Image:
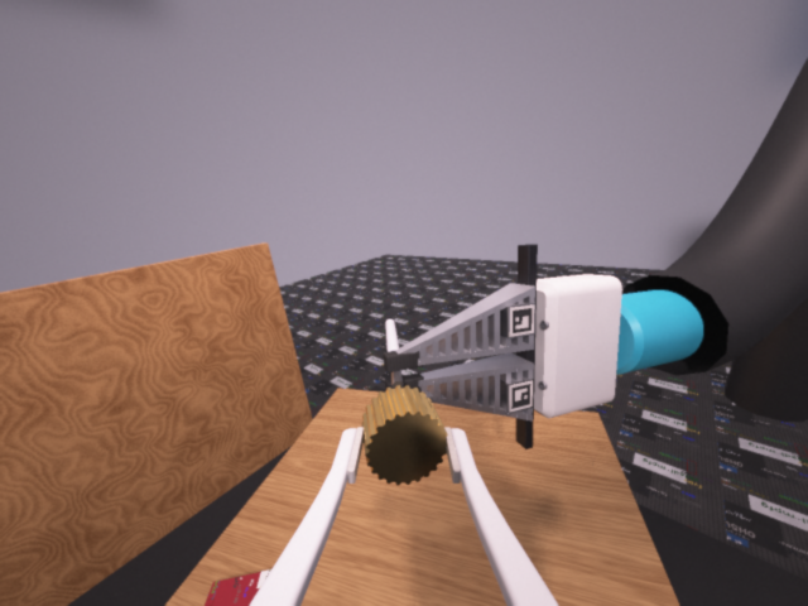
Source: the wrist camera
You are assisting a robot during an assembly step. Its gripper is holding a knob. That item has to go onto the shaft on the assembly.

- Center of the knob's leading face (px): (398, 418)
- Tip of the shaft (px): (397, 386)
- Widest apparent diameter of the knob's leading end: 68 px
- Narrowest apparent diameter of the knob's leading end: 58 px
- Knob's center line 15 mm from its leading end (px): (407, 447)
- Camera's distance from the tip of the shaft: 14.1 cm
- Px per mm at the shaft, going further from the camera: 2.1
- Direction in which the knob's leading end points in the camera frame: [-0.20, -0.23, 0.95]
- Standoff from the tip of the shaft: 28.8 mm
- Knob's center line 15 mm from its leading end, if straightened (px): (401, 445)
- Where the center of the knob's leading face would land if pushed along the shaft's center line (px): (394, 383)
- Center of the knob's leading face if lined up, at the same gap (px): (402, 421)

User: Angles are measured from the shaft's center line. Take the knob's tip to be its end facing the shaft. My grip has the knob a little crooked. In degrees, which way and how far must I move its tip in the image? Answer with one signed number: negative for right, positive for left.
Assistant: -7°

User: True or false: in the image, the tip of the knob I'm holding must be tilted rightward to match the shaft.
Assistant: True

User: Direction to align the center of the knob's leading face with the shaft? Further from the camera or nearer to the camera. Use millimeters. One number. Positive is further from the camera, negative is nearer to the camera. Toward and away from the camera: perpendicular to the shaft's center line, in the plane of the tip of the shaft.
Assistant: 1.4

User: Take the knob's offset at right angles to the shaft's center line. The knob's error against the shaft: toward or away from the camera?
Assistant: Toward

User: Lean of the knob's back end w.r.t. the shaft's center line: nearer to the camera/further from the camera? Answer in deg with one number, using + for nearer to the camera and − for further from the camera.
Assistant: -5

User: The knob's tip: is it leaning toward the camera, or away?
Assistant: toward
